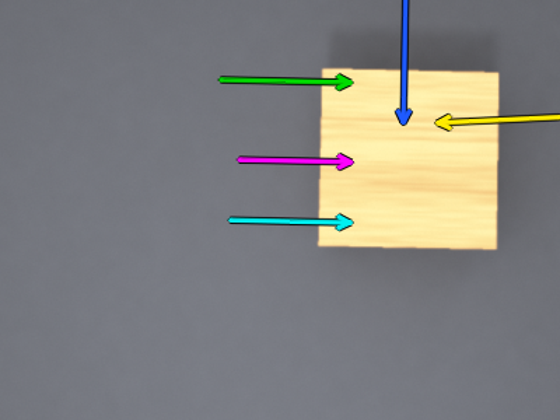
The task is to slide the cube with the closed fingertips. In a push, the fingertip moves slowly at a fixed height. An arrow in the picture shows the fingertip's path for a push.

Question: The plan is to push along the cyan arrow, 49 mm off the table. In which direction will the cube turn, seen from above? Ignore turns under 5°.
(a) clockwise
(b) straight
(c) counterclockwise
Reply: c
